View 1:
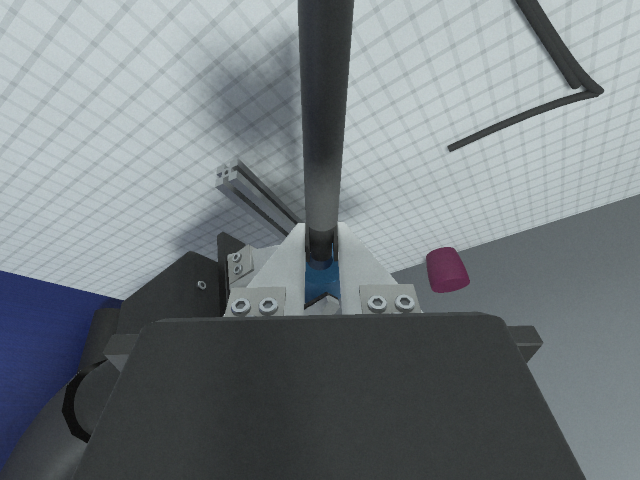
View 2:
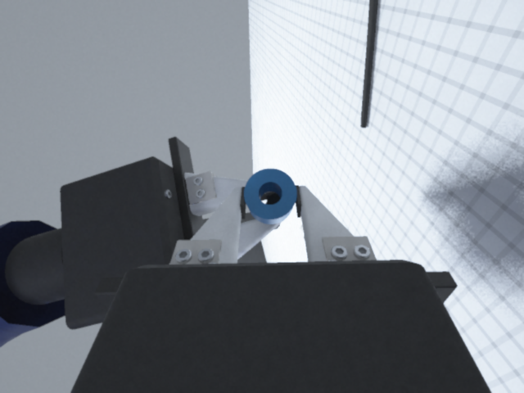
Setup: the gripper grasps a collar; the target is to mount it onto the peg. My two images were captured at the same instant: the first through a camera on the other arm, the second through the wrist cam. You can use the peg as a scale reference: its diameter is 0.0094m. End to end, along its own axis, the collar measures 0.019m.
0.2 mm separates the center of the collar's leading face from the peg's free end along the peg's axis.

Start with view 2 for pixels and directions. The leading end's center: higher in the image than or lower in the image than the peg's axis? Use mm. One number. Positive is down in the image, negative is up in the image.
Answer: 1
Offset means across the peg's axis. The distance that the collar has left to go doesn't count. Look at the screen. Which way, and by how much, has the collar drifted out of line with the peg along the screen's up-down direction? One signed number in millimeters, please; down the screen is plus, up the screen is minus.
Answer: +1 mm
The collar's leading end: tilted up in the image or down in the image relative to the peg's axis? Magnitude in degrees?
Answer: 0 deg
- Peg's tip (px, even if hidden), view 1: (321, 254)
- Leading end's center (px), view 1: (319, 259)
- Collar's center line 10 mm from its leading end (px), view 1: (319, 272)
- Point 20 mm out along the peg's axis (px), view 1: (320, 279)
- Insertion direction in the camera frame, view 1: [0.02, -0.64, -0.77]
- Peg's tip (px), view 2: (274, 199)
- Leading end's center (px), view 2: (270, 201)
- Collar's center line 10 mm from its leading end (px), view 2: (270, 197)
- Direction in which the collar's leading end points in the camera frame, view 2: [0.03, 0.23, 0.97]
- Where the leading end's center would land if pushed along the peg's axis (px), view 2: (270, 201)
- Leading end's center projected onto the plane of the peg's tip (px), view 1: (319, 259)
